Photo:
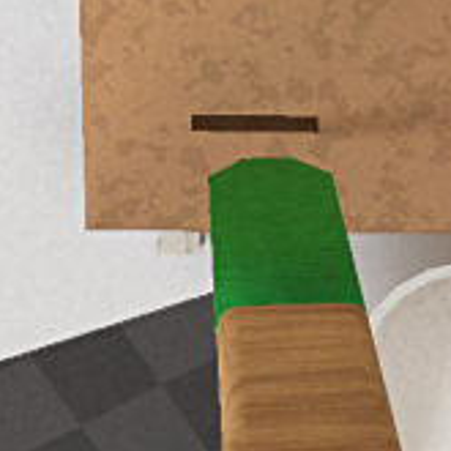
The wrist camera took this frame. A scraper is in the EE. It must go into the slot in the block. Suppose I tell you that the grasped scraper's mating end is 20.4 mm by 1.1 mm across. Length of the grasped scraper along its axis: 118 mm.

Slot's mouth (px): x=255, y=123
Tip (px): x=267, y=159
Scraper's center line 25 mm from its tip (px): x=277, y=223
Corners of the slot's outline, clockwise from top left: x=191, y=114, x=319, y=115, x=319, y=133, x=191, y=131
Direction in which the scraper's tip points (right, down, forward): [-0.08, -0.36, 0.93]
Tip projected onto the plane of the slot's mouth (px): x=266, y=136

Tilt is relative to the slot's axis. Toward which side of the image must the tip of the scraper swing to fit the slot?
Right

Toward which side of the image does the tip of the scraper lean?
Left

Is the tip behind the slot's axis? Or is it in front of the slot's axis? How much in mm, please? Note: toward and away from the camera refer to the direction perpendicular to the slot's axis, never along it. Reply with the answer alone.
2.6 mm behind
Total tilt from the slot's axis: 2.5 deg
